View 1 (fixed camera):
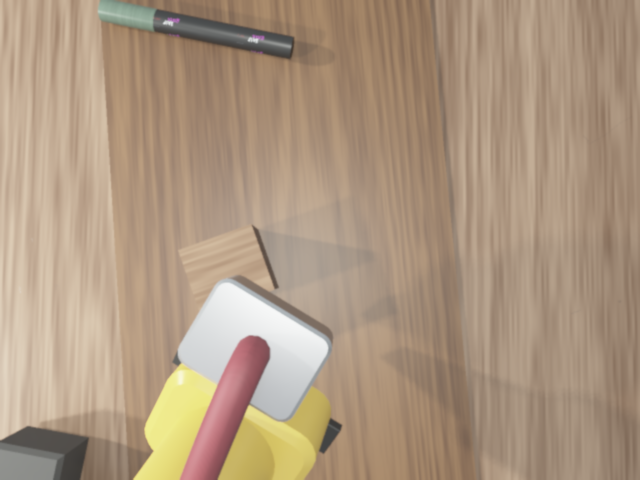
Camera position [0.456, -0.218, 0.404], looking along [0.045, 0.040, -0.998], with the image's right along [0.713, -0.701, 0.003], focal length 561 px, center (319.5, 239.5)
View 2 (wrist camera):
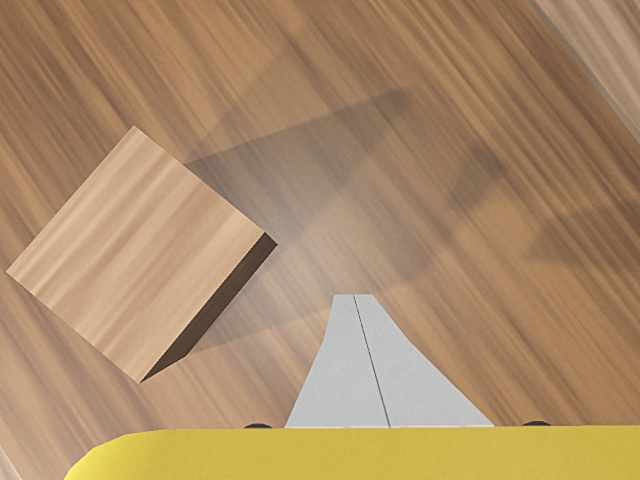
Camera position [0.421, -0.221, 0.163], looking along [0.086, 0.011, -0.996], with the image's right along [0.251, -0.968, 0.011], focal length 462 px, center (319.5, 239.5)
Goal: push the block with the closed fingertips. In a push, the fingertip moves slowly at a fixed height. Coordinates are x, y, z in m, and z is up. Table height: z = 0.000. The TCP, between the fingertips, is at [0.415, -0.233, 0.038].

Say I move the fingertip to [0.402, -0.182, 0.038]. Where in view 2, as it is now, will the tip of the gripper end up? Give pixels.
[154, 311]

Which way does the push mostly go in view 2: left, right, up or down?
left

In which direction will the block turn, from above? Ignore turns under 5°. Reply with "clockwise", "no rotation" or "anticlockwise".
clockwise
